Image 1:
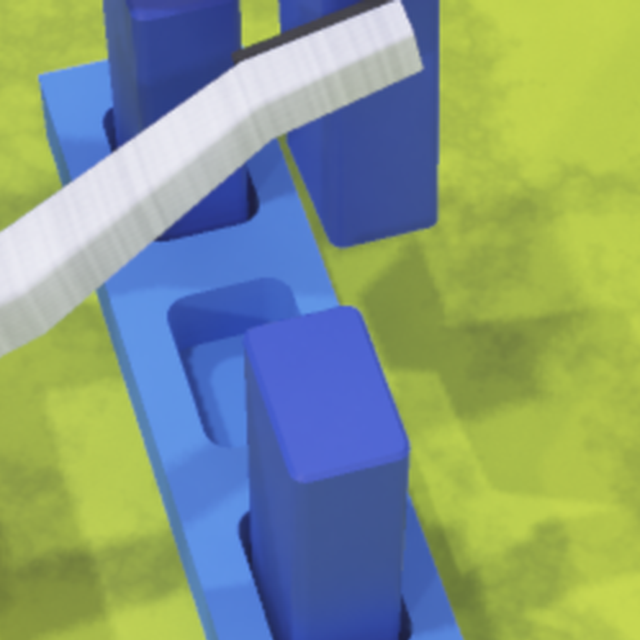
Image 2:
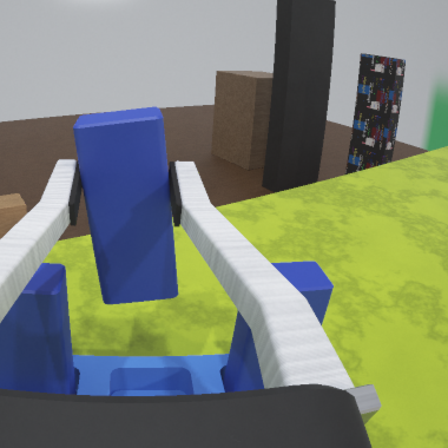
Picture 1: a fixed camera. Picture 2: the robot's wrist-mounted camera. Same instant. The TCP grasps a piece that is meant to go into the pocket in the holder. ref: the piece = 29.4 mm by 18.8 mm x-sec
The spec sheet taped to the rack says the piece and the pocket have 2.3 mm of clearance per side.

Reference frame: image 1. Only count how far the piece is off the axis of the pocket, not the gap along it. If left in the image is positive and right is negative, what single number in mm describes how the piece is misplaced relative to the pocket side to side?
-19.5 mm

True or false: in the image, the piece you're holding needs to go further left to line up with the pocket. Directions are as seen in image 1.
True

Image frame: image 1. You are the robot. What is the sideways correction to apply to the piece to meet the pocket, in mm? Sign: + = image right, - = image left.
-19.5 mm

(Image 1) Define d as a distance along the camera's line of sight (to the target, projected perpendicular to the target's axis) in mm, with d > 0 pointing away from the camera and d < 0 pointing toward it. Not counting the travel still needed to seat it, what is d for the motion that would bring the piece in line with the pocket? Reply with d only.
-10.8

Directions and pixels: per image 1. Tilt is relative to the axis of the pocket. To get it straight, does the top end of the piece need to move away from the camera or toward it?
Toward

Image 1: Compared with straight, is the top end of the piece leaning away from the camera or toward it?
Away

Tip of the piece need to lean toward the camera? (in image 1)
No
